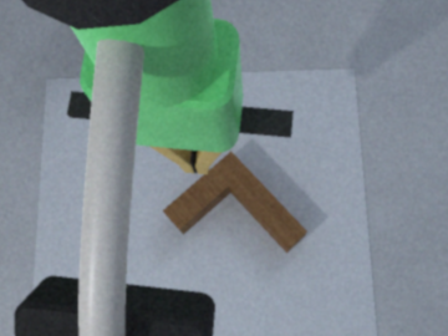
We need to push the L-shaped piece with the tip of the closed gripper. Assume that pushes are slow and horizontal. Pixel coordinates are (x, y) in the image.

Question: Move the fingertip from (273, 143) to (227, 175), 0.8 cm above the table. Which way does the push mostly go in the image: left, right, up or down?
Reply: left

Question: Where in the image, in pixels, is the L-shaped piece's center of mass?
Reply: (236, 202)

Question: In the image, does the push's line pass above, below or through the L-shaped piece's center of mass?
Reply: Above it

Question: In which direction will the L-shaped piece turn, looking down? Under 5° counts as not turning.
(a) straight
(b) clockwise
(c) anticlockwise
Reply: c
